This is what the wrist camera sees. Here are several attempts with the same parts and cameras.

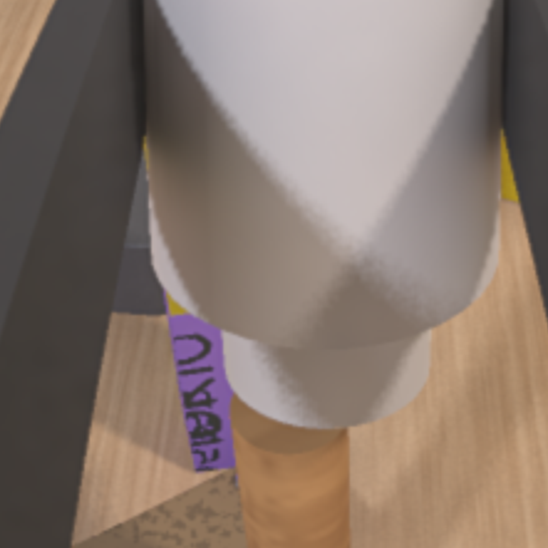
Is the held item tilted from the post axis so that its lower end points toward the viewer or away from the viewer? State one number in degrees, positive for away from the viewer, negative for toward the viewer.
-9.6
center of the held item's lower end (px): [327, 363]
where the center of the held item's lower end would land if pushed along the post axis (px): [328, 420]
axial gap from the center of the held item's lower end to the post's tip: 0.0108 m

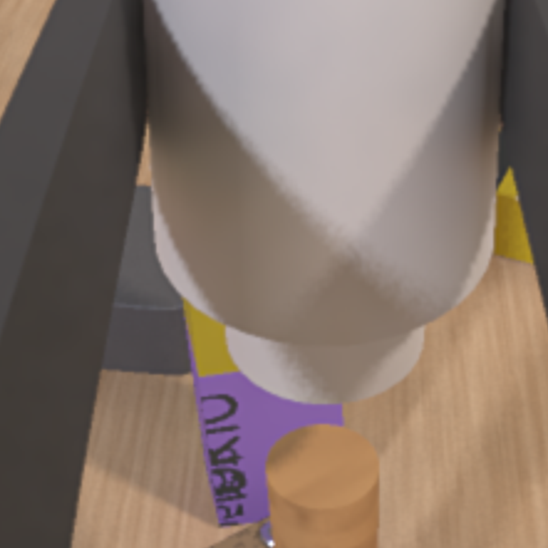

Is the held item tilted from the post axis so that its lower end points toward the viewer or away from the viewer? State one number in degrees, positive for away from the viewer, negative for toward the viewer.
0.5
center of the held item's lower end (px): [325, 333]
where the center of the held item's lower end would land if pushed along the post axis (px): [328, 446]
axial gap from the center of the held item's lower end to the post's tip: 0.0212 m

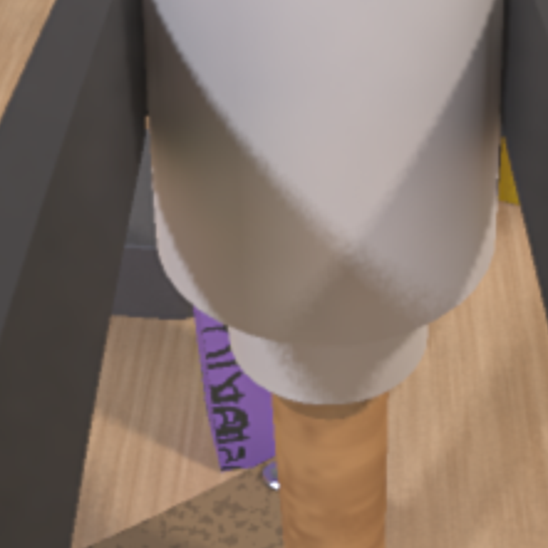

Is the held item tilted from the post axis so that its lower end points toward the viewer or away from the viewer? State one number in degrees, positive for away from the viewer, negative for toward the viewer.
0.0
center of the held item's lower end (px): [328, 334]
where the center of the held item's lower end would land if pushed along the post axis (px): [329, 376]
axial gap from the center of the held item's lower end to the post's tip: 0.0074 m
